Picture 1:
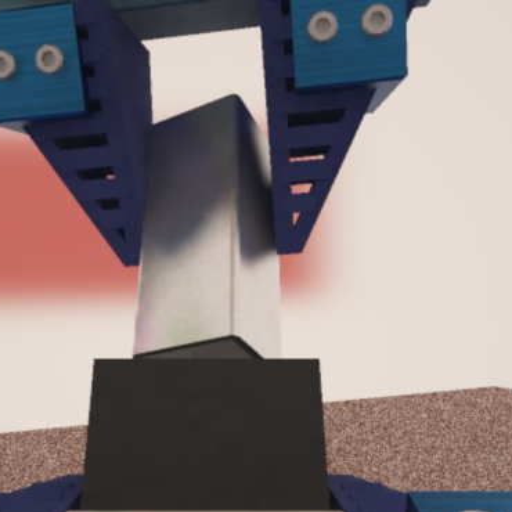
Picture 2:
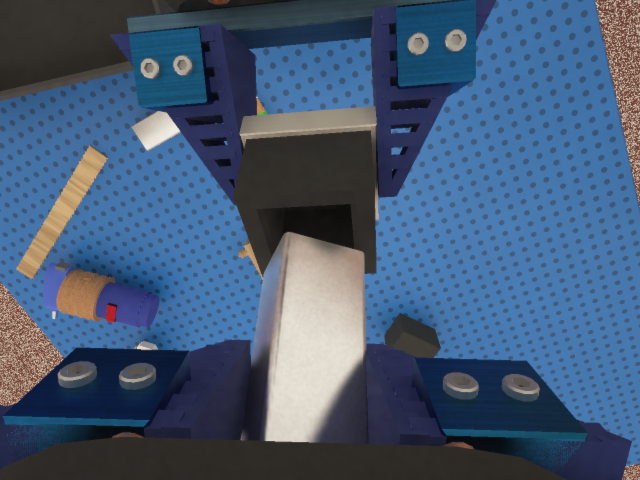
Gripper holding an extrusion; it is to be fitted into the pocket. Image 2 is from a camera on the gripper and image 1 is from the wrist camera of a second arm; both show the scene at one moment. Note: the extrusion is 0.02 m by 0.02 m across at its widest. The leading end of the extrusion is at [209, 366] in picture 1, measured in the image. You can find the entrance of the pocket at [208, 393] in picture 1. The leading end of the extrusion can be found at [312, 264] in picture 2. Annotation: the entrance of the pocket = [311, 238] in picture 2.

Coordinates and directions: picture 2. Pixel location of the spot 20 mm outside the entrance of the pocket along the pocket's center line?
[307, 307]
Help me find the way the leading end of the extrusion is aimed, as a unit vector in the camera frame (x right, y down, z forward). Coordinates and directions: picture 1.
[-0.01, 0.90, -0.43]
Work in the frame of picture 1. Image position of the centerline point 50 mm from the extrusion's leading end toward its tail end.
[214, 143]
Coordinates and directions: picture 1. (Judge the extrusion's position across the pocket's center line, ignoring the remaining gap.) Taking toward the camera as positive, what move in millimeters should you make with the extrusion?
3.0 mm
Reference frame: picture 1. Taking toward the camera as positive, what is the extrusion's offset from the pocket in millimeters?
-3.0 mm
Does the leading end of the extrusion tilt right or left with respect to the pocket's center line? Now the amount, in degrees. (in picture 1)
Left, 0.8 deg
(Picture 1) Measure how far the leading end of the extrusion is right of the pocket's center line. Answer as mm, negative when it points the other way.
0.1
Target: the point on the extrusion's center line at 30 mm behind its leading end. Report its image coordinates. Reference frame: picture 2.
[304, 384]
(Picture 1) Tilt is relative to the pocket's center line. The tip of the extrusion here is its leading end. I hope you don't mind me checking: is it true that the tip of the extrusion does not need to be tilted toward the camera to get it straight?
Yes
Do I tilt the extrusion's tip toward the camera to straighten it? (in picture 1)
No.
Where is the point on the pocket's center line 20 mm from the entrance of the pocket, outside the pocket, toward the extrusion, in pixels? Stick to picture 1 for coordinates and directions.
[209, 285]
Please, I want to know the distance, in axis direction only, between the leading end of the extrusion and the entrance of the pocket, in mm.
5.9 mm
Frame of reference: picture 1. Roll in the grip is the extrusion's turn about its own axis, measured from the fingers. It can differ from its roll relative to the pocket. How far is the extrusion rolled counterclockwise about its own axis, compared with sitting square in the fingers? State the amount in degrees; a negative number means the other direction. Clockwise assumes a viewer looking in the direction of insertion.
-19.6
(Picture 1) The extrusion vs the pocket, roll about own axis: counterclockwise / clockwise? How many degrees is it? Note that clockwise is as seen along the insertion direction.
Clockwise, 27.2 deg
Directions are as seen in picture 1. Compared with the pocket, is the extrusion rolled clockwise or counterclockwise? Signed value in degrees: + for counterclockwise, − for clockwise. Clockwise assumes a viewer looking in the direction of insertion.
-27.2
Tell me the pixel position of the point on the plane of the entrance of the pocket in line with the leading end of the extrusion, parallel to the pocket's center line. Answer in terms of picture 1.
[209, 398]
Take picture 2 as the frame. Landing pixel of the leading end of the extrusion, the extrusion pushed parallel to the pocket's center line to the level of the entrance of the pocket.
[313, 246]
